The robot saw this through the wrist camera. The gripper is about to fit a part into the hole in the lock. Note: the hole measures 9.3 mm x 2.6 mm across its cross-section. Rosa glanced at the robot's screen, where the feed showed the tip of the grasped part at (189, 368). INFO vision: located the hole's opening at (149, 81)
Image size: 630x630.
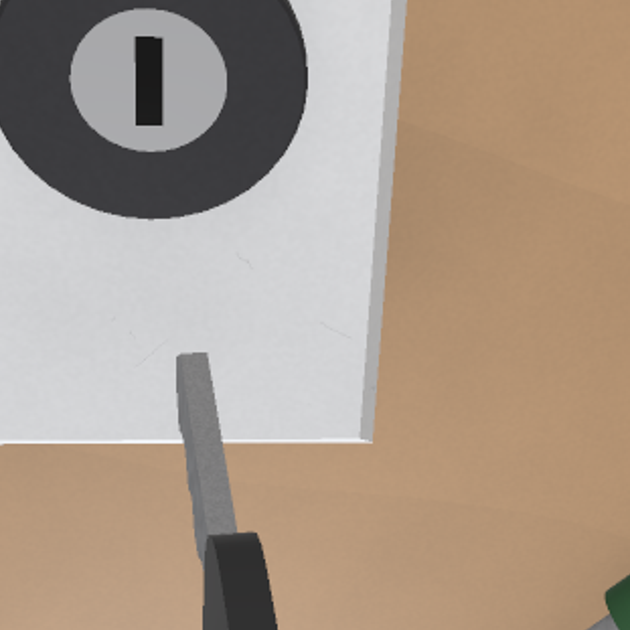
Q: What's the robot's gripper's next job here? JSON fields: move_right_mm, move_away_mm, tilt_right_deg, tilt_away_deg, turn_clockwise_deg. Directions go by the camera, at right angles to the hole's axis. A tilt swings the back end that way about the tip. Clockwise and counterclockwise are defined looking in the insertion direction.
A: {"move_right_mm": -3.3, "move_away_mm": -10.6, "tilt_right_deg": -5, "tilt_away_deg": -8, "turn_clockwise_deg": 0}
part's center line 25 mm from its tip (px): (224, 590)
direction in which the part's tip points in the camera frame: [-0.21, -0.69, 0.69]
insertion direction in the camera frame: [-0.13, -0.59, 0.80]
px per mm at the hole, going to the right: 10.6
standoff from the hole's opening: 33.6 mm
